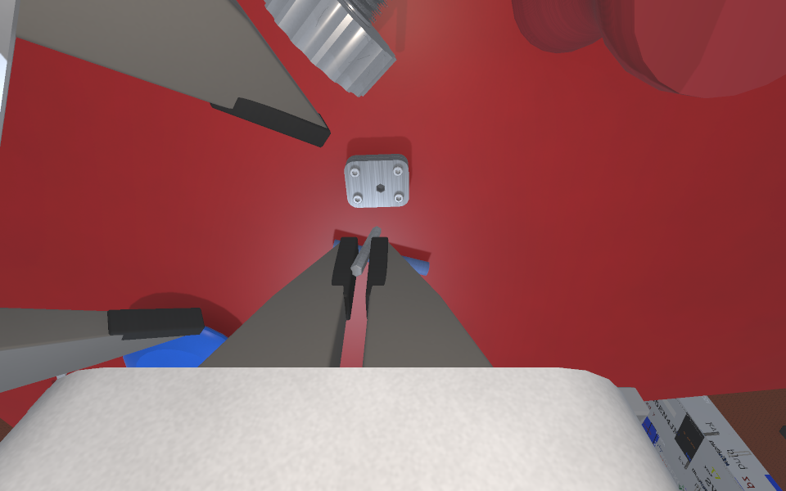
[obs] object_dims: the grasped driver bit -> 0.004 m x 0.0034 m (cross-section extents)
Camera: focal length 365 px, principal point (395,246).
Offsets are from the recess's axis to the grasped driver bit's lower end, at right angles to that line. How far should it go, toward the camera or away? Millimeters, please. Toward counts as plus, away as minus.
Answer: -2.7 mm
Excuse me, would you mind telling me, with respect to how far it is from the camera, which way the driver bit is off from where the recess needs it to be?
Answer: Too near the camera
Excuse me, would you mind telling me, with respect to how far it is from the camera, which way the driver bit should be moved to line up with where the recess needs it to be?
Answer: Farther from the camera
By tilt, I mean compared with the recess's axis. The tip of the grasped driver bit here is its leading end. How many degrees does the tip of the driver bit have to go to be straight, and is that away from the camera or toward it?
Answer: 13°, toward the camera
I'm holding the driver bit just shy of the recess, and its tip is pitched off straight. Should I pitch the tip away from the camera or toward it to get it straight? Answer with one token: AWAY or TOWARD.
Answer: TOWARD
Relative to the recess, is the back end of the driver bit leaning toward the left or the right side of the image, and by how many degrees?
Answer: Toward the left side, 7 degrees
